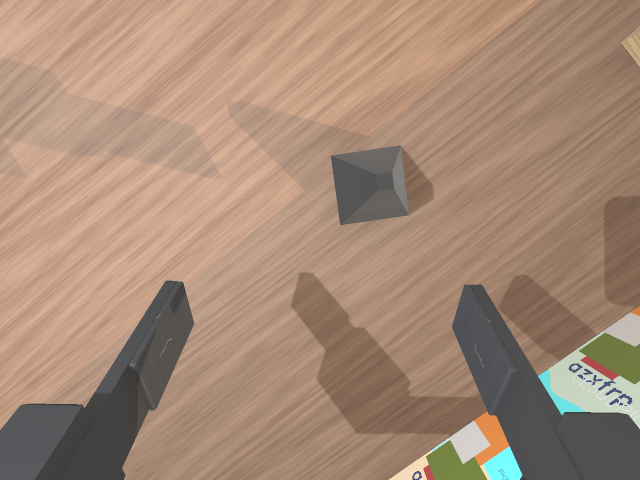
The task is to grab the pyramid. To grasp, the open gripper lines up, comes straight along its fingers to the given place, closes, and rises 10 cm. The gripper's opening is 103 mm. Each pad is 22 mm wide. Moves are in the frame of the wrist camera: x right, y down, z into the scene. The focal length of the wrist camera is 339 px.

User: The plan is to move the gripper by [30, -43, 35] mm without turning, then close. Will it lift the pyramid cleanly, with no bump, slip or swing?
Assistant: Yes
